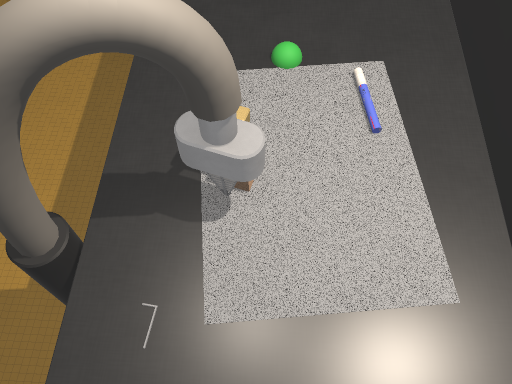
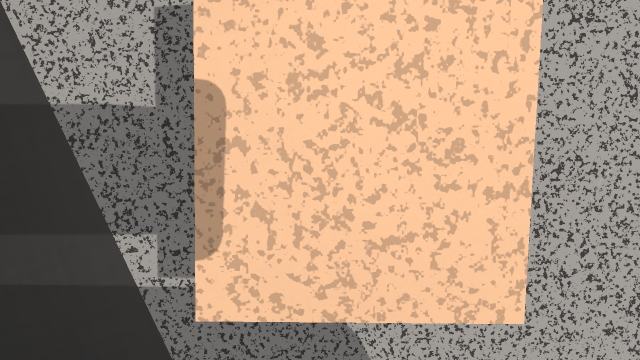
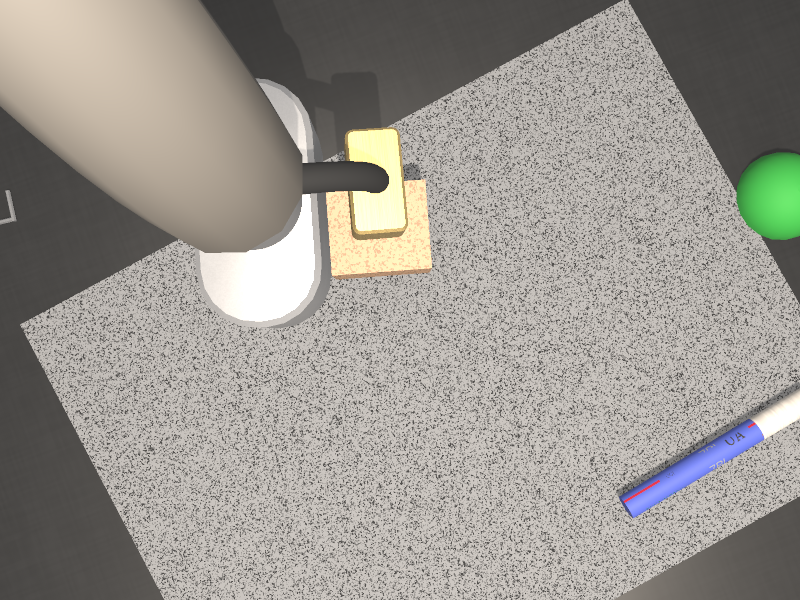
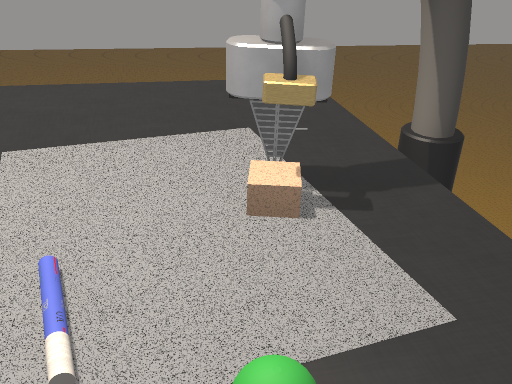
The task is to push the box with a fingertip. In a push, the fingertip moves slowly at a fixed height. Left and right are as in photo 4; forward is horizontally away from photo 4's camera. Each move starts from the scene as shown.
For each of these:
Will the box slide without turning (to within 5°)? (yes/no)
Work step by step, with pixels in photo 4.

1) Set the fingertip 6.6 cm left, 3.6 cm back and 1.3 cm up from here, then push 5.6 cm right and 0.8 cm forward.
Center of mass: [274, 188]
Path: [217, 171] to [266, 170]
Looking along the push, its line passes 2.8 cm left of the center of mass.
Pushing on the left turns it clockwise.
Answer: no

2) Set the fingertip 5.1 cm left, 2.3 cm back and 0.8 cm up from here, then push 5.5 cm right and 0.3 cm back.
Center of mass: [274, 188]
Path: [230, 171] to [277, 174]
Looking along the push, its line passes 2.9 cm left of the center of mass.
Pushing on the left turns it clockwise.
Answer: no

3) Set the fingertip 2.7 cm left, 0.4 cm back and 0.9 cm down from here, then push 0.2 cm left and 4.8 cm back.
Center of mass: [274, 188]
Path: [251, 178] to [249, 196]
Looking along the push, its line passes 2.7 cm right of the center of mass.
Pushing on the right turns it counterclockwise.
Answer: no

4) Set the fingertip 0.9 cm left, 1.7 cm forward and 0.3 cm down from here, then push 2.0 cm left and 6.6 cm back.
Center of mass: [274, 188]
Path: [266, 167] to [249, 190]
Looking along the push, its line passes 2.8 cm right of the center of mass.
Pushing on the right turns it counterclockwise.
Answer: no

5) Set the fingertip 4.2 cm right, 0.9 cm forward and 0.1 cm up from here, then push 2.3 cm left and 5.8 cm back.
Center of mass: [274, 188]
Path: [307, 168] to [291, 188]
Looking along the push, its line passes 1.7 cm left of the center of mass.
Pushing on the left turns it clockwise.
Answer: no

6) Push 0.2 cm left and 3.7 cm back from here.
Center of mass: [274, 188]
Path: [273, 171] to [273, 184]
Looking along the push, its line passes 0.1 cm right of the center of mass.
That leaves almost no lever to turn it.
Answer: yes

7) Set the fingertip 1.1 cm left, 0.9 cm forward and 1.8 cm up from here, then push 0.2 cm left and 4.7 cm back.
Center of mass: [274, 188]
Path: [265, 153] to [263, 169]
Looking along the push, its line passes 1.2 cm right of the center of mass.
Pushing on the right turns it counterclockwise.
Answer: no

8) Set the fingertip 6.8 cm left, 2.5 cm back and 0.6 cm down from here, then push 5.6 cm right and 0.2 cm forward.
Center of mass: [274, 188]
Path: [215, 182] to [263, 183]
Looking along the push, its line passes 3.3 cm left of the center of mass.
Pushing on the left turns it clockwise.
Answer: no
